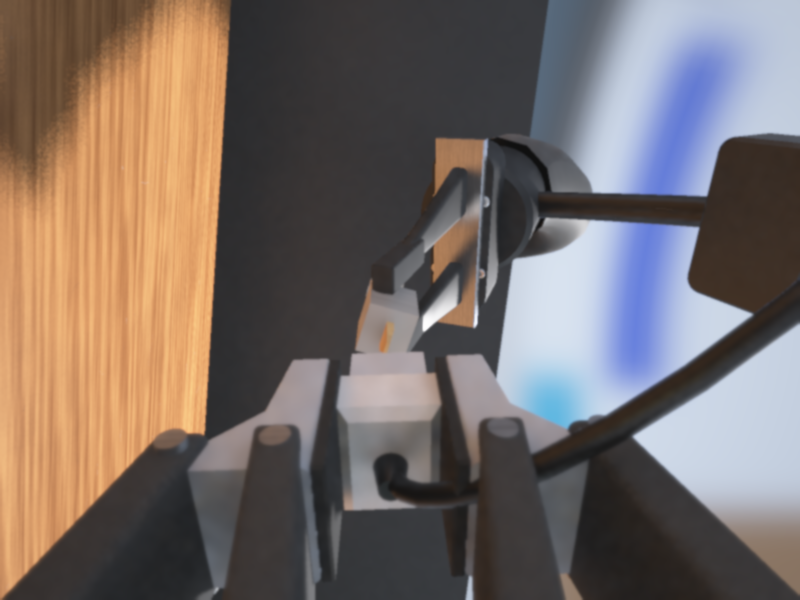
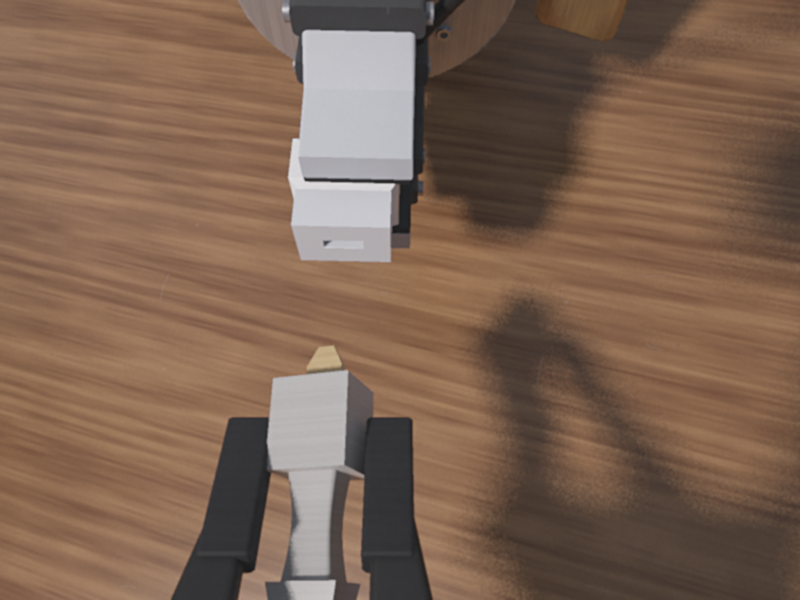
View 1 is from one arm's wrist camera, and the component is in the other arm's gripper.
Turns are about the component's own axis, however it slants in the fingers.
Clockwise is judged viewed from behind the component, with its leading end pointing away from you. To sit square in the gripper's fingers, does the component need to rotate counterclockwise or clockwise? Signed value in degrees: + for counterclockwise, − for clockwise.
-18

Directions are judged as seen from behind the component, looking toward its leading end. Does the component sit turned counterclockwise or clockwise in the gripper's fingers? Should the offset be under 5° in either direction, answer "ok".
Counterclockwise

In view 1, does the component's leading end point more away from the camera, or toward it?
Toward

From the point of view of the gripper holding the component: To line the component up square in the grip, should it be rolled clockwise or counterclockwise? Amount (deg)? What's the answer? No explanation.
Clockwise, 18°
